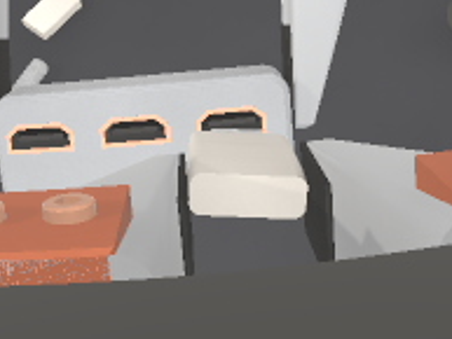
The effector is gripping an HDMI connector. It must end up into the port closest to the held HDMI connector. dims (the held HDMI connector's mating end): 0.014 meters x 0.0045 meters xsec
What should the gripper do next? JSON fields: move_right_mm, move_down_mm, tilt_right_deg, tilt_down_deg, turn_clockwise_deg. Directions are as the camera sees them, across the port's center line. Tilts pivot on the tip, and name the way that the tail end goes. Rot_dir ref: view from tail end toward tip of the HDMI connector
{"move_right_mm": 0.0, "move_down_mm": 1.5, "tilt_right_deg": 0, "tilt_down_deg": 0, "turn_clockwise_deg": -8}
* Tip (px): [236, 139]
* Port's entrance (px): [231, 122]
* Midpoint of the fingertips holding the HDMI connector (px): [246, 192]
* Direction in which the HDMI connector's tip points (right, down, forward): [0.00, -0.07, 1.00]
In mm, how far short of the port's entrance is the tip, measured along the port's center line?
Can't tell exactly from nearly end-on: probably 7 to 27 mm. A side view would settle it.
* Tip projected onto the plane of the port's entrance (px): [231, 116]
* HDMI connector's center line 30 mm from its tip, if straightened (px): [244, 181]
